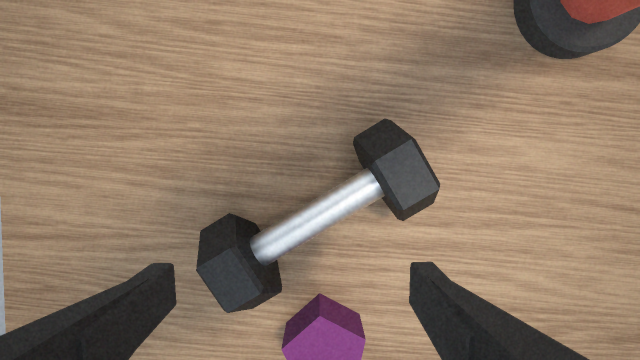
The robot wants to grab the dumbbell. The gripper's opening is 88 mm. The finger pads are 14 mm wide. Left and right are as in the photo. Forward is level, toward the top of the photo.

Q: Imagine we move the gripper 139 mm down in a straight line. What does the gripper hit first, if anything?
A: The dumbbell
